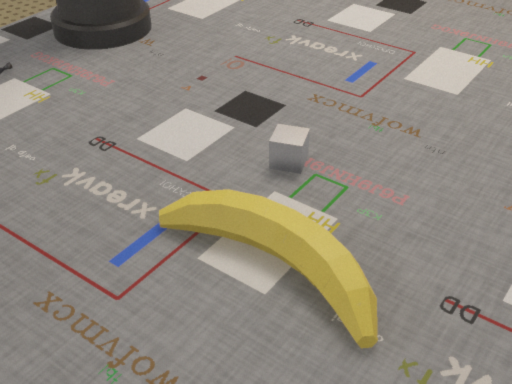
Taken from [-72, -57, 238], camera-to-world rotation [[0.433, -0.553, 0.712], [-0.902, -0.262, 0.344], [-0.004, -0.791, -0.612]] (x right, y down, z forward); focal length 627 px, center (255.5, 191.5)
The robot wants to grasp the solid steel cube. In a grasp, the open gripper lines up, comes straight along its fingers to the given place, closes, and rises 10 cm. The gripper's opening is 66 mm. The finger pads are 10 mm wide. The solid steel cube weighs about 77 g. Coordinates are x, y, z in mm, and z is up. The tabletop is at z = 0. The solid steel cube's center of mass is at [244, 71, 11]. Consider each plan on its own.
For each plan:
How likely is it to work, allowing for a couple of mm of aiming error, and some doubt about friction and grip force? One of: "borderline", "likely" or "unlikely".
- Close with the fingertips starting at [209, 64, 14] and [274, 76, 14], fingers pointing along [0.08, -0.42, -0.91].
likely
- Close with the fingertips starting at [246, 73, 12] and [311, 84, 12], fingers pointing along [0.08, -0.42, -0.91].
unlikely
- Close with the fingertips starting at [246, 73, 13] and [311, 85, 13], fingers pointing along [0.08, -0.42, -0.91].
unlikely
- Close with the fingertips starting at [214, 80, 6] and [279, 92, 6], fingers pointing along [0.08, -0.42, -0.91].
unlikely
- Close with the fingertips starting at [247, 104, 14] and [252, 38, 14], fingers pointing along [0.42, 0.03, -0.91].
likely
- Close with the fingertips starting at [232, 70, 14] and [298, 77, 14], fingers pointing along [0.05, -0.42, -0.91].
borderline
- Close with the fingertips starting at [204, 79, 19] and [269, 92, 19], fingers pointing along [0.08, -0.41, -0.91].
unlikely
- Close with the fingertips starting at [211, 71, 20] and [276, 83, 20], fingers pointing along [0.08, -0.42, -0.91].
likely
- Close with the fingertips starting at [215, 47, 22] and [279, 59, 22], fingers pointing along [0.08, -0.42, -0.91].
unlikely
